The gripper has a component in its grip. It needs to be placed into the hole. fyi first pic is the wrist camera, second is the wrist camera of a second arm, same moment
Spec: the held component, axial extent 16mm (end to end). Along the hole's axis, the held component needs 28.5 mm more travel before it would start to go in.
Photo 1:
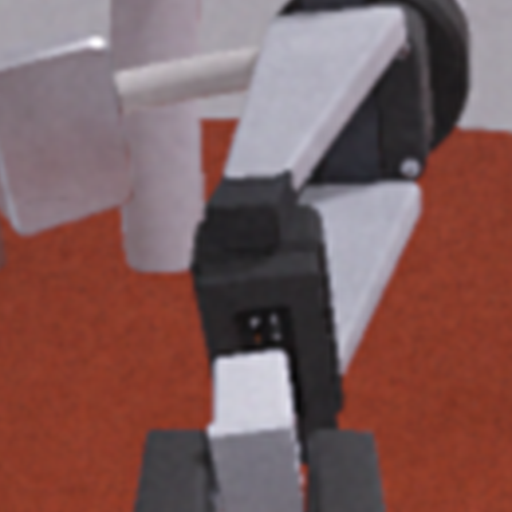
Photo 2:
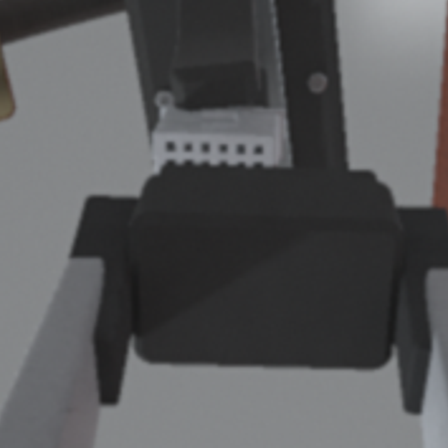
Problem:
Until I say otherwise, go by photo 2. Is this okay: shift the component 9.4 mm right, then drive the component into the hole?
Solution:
Not yet. Swing the component's rear end 3° left, pivoting on its leading end. Then make that move, and push it straight in.
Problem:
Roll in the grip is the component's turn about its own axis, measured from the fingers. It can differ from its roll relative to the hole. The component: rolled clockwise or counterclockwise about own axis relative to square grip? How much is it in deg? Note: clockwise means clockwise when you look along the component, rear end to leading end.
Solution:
Counterclockwise, 7°
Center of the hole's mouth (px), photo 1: (271, 366)
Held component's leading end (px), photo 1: (259, 422)
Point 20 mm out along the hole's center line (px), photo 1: (272, 442)
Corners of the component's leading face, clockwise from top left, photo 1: (213, 358), (283, 350), (301, 481), (238, 488)
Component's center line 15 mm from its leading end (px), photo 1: (263, 502)
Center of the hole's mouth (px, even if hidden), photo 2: (267, 225)
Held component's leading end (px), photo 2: (214, 156)
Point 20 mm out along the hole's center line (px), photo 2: (268, 178)
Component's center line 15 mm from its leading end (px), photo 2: (223, 132)
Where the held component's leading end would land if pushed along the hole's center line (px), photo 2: (203, 220)
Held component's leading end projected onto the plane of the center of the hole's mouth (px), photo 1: (259, 314)
